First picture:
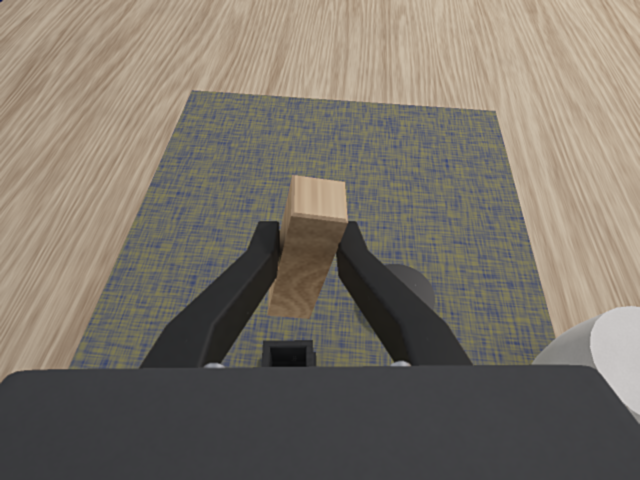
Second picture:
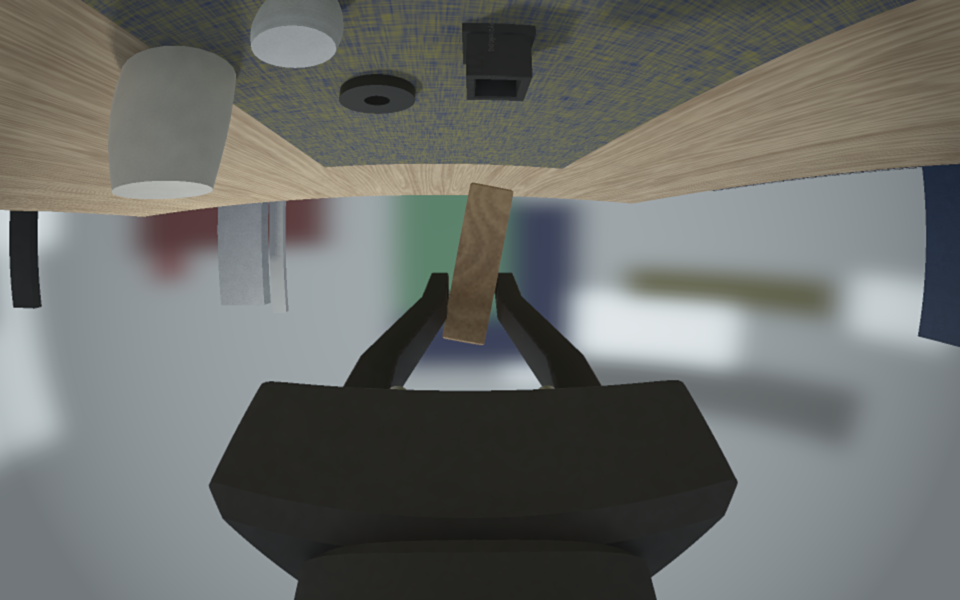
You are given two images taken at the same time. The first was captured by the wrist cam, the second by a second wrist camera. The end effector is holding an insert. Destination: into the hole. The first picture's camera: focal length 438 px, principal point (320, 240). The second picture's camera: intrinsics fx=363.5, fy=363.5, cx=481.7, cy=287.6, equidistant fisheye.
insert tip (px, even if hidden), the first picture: (288, 299)
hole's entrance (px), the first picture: (287, 364)
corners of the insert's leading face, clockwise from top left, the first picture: (271, 282), (307, 285), (307, 317), (269, 314)
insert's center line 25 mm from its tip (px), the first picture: (297, 270)
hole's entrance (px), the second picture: (497, 89)
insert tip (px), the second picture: (491, 188)
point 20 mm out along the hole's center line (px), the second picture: (497, 129)
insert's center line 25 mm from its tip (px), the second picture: (481, 241)
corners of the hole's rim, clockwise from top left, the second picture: (475, 79), (521, 81), (516, 98), (475, 97)
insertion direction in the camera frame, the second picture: [0.00, -0.99, -0.12]
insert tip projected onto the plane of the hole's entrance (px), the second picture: (491, 100)
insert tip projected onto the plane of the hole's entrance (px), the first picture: (291, 340)

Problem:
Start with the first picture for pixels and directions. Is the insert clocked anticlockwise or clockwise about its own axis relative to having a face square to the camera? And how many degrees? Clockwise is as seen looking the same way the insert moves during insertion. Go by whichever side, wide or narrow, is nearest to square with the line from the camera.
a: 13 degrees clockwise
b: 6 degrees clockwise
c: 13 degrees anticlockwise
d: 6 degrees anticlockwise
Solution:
c

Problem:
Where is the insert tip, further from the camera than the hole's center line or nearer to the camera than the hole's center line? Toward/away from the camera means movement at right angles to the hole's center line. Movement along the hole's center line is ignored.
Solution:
further

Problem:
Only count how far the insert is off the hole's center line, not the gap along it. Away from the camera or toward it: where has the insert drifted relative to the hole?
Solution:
Away from it

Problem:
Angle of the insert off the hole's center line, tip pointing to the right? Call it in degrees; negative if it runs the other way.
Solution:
-11

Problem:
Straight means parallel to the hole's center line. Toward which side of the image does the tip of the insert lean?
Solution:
Left
